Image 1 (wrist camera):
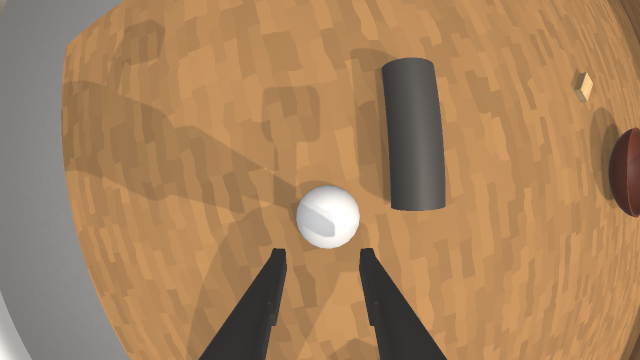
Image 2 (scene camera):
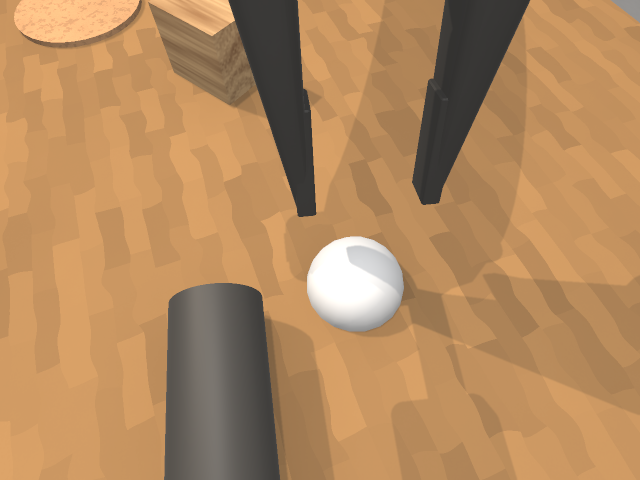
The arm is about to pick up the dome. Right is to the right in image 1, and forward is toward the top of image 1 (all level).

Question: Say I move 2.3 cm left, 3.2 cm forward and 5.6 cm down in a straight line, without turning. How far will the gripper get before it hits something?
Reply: About 3.1 cm
